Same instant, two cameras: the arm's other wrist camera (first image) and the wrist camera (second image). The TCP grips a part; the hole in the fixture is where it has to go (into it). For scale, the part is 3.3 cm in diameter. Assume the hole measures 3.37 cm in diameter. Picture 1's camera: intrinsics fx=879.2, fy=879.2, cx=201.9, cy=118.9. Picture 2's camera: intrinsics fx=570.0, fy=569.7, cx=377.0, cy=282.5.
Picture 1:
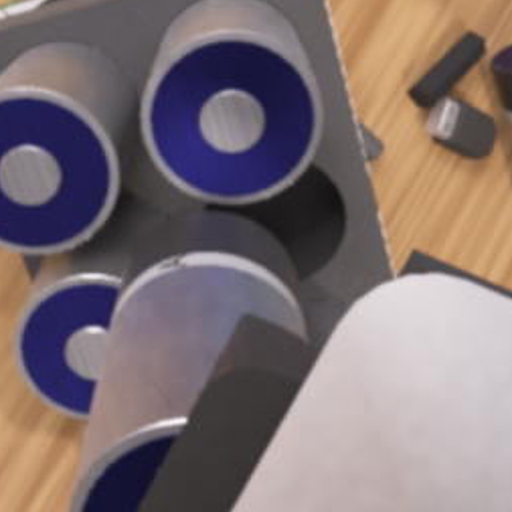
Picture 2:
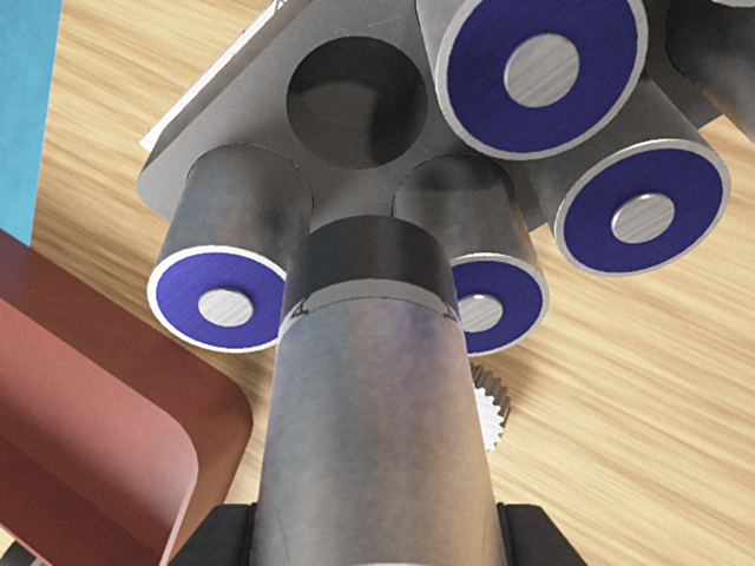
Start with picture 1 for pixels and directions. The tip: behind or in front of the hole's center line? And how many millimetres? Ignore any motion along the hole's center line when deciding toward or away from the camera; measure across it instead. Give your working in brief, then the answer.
Picture 1: tip at (209, 291), hole at (274, 221)
Picture 2: tip at (369, 280), hole at (357, 108)
Let g be the gap along the axis, d the offset away from picture 1's camera, and s the offset to the right in picture 1
s ≈ -14.3 mm
In picture 1 it looks 11.4 mm out along the axis: 0.41 g + 0.91 d + 0.08 s = 11.4
In picture 2 it looks 32.9 mm out along the axis: 0.44 g - 0.44 d - 0.78 s = 32.9
Solving: g = 43.6 mm, d = -5.8 mm
Final answer: In front, 5.8 mm
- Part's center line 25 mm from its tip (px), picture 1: (207, 367)
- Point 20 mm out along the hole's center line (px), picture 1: (279, 259)
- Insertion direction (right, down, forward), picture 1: [0.02, -0.30, 0.95]
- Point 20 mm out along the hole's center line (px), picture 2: (358, 152)
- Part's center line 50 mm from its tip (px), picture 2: (376, 529)
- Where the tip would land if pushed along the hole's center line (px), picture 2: (365, 164)
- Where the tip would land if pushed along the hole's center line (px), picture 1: (212, 201)
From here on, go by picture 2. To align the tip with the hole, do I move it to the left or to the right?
Left
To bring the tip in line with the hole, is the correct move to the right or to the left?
Left
